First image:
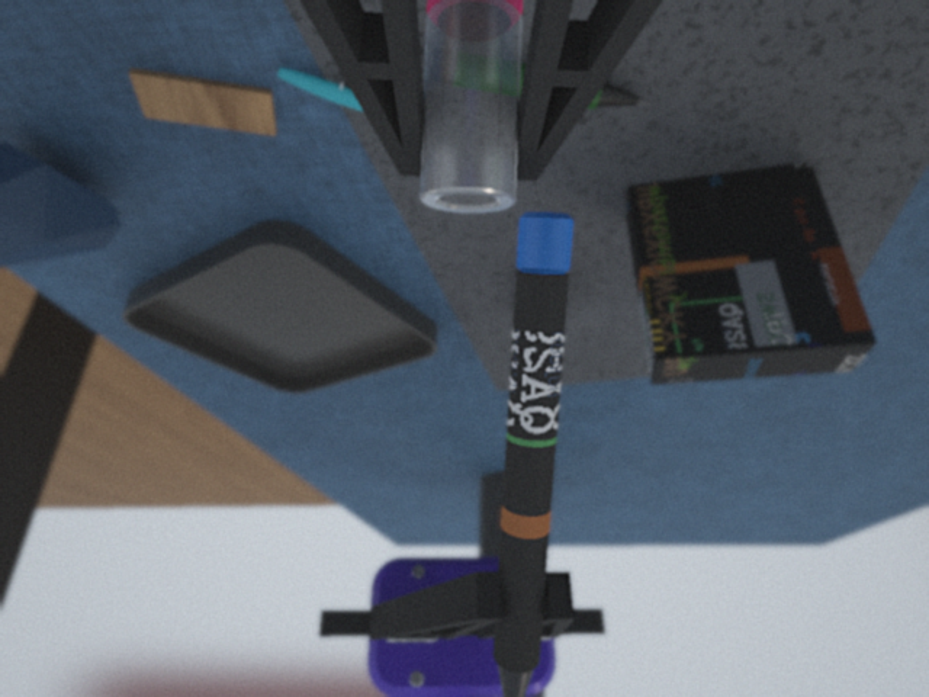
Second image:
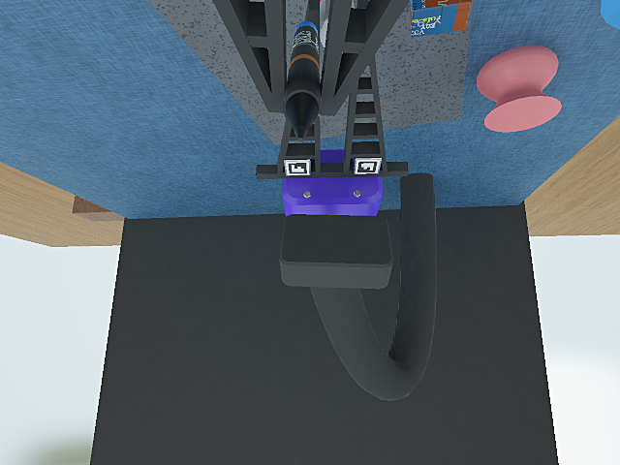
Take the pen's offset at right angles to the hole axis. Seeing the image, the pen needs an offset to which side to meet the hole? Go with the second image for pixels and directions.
The right
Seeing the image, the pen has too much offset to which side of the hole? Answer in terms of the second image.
The left
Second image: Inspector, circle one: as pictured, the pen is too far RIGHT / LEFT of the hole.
Left
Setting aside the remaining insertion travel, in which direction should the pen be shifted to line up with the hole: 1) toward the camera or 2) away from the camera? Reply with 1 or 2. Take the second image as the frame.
2
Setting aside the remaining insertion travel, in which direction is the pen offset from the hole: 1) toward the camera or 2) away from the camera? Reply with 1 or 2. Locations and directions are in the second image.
1
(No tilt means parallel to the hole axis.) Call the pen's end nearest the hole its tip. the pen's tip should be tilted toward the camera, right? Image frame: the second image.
yes
